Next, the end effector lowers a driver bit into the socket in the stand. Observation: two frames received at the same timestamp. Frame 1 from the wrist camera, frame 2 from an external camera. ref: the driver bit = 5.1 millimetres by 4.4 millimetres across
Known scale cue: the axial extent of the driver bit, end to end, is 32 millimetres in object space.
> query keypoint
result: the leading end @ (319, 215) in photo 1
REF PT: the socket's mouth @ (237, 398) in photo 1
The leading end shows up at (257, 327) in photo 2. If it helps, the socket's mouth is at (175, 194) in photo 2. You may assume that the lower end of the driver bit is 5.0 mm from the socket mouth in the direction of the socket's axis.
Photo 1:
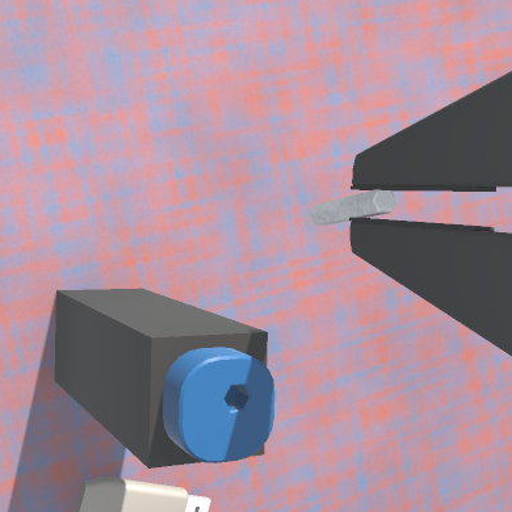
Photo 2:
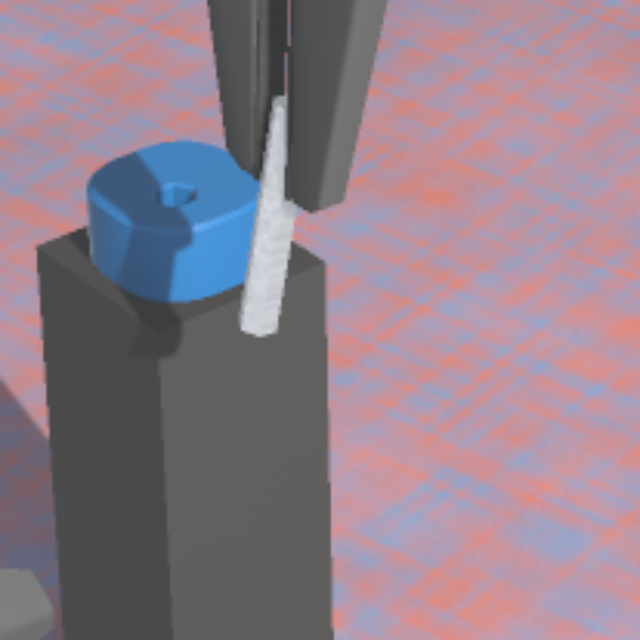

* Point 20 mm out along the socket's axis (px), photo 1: (278, 420)
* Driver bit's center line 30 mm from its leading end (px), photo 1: (380, 201)
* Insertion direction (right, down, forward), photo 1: [-0.45, -0.04, 0.89]
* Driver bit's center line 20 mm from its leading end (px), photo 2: (279, 188)
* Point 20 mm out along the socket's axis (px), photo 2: (169, 62)
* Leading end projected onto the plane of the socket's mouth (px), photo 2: (258, 360)
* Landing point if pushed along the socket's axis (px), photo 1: (308, 214)
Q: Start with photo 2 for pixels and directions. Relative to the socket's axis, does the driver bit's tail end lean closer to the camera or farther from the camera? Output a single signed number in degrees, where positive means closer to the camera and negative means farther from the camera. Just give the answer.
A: 1
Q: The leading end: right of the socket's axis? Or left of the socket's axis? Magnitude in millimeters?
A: Right, 9.9 mm
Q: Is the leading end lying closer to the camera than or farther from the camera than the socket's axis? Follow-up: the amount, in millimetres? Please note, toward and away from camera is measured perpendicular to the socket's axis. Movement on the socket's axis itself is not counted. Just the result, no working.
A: Closer, 41.8 mm
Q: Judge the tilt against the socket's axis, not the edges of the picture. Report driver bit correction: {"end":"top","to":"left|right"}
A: {"end":"top","to":"left"}
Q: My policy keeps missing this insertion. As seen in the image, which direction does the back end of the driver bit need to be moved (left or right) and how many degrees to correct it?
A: Left, 9 degrees
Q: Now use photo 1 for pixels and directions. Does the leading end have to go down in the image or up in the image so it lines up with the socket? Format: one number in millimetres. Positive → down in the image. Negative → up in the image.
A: 42.7
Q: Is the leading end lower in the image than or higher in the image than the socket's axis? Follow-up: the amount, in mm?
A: Higher, 42.7 mm
